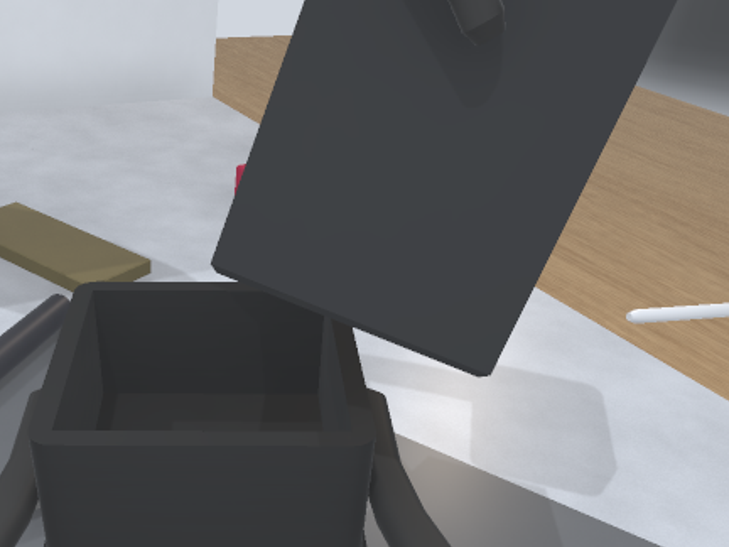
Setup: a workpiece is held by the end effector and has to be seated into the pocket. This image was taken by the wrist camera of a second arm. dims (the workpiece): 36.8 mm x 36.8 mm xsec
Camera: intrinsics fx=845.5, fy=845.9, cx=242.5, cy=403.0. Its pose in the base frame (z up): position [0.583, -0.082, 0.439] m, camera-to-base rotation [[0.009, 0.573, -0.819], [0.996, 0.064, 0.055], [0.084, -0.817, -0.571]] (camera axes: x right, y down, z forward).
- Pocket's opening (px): [206, 351]
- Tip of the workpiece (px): [349, 299]
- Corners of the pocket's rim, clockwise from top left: [92, 290], [325, 291], [352, 431], [51, 430]
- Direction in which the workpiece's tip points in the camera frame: [-0.35, 0.88, 0.33]
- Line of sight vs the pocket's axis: 58.4°
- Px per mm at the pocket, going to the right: 6.5
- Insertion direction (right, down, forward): [-0.01, 0.82, 0.58]
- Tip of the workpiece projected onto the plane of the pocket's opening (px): [343, 362]
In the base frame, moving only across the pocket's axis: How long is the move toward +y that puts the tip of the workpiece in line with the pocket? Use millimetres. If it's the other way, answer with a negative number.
-20.7
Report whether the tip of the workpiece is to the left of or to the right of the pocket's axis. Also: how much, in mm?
20.9 mm right
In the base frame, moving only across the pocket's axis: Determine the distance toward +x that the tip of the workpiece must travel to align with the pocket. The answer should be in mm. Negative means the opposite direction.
-2.8
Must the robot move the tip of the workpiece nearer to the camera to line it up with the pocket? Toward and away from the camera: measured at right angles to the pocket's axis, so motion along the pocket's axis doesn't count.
No
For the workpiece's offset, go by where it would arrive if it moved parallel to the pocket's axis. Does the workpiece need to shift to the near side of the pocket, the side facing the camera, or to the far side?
far
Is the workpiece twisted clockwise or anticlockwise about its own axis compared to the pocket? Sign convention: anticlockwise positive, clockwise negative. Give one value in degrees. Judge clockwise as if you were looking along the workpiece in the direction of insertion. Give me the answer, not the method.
-11.8
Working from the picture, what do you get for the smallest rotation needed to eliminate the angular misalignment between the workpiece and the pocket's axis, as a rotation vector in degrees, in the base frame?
[20, 14, 1]
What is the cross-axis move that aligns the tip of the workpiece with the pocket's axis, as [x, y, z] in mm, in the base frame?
[-2.8, -20.7, -1.5]
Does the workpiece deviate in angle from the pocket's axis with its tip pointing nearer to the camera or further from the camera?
Nearer
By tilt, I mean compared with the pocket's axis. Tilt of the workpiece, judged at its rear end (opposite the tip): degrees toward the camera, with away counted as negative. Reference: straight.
-15.5°
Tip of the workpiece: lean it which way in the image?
Right
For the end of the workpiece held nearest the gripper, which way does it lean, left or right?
right
